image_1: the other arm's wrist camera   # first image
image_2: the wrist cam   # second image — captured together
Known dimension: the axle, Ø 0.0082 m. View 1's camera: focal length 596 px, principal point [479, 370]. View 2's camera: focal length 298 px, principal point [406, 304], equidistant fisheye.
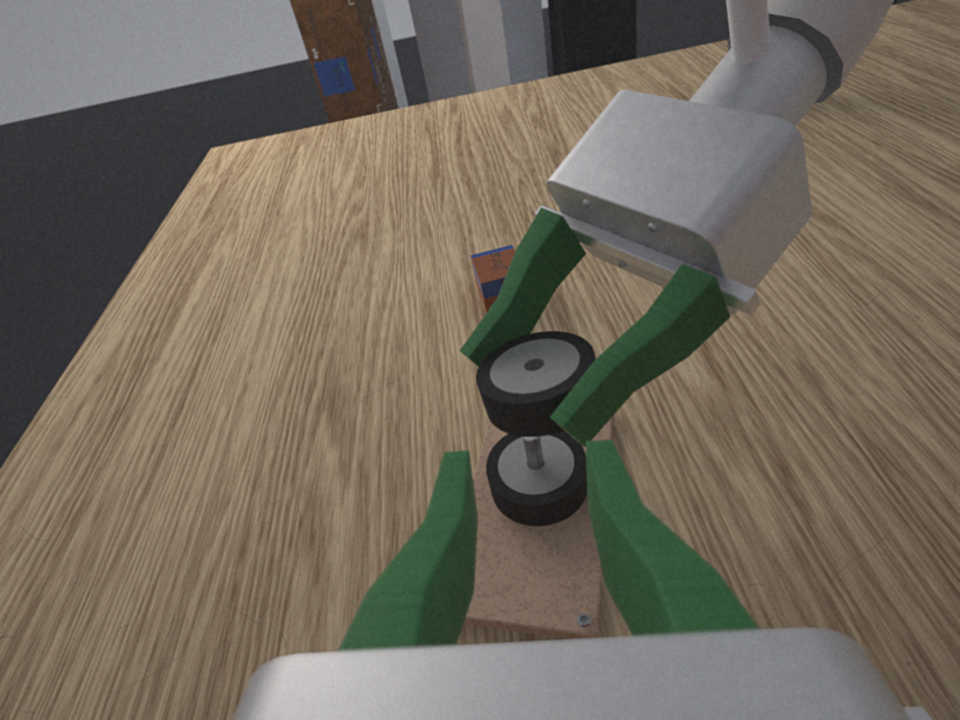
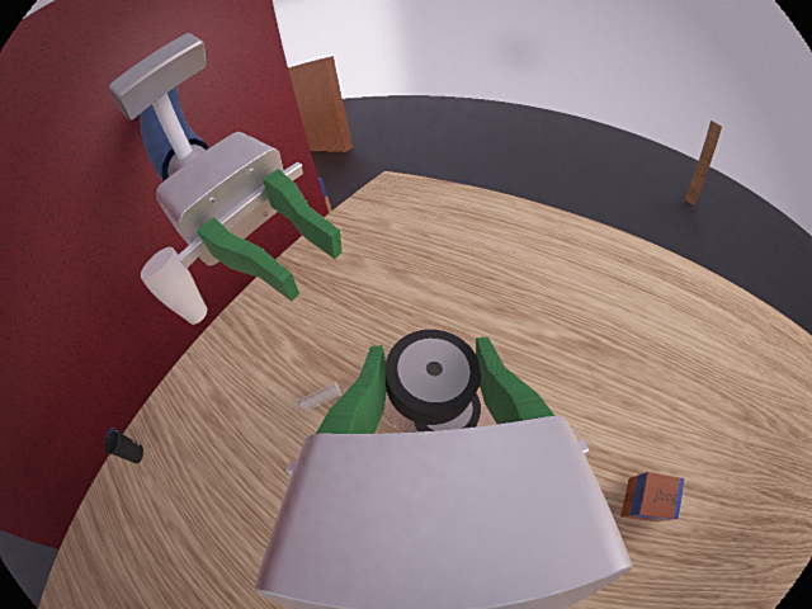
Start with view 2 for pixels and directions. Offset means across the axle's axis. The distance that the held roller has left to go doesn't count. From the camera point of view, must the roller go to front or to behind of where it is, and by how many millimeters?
To behind, 3 mm
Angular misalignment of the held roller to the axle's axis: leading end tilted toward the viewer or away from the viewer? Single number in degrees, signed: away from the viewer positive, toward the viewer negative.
-1
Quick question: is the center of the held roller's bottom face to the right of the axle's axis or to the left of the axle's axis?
left
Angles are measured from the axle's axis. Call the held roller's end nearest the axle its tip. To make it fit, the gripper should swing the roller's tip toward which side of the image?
Right
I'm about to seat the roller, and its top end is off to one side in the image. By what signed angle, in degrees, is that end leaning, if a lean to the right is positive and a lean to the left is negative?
9°
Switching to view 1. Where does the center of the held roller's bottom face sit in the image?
[543, 398]
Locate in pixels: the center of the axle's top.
[531, 434]
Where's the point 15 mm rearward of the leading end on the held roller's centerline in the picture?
[535, 370]
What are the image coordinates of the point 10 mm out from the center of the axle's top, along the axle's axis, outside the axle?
[528, 419]
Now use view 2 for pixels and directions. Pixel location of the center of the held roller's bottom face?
[429, 383]
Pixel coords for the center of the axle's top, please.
[446, 397]
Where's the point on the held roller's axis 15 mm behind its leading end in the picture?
[433, 371]
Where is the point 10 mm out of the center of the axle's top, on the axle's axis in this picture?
[446, 391]
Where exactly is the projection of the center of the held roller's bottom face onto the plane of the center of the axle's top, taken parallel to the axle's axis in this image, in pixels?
[431, 401]
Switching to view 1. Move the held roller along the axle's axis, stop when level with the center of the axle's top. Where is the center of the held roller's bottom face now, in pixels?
[549, 442]
